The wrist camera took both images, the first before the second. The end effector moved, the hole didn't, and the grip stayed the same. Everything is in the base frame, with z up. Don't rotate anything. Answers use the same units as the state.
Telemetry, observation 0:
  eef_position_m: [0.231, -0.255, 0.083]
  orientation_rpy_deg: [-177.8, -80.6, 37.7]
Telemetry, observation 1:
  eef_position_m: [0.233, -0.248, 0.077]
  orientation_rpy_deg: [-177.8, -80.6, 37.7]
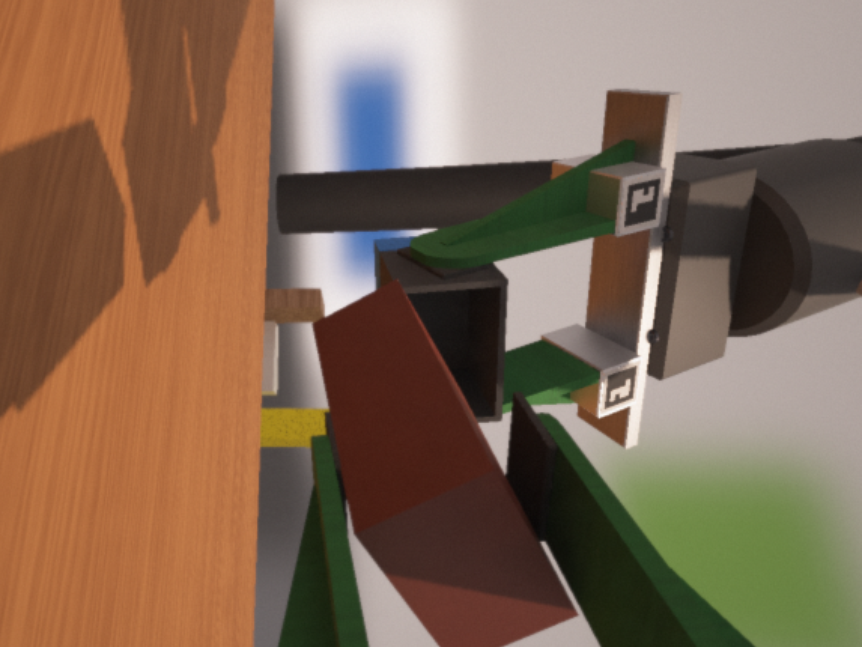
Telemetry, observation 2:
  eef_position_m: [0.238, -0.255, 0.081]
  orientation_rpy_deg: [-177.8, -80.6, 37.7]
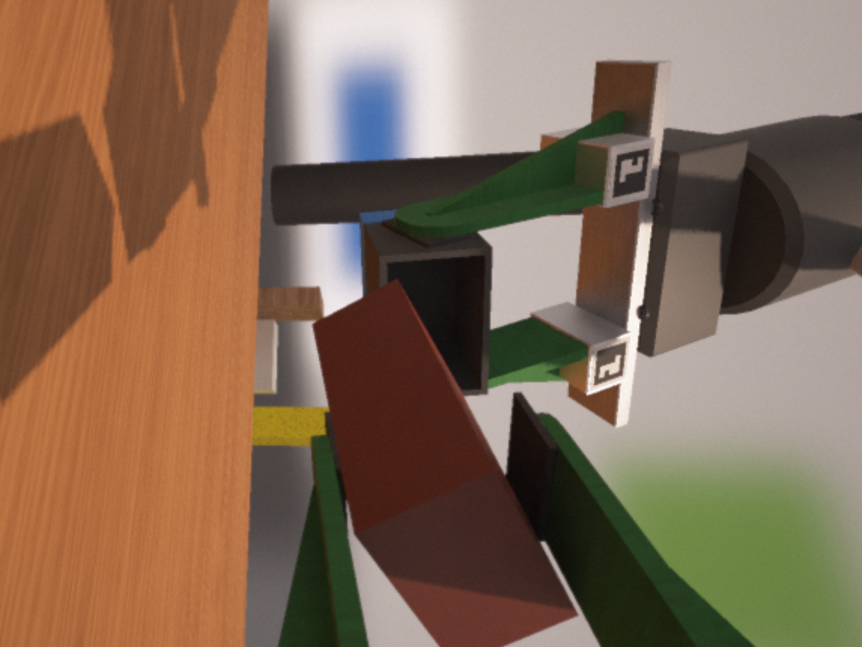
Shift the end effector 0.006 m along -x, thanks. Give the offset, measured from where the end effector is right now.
[-0.006, 0.000, 0.000]
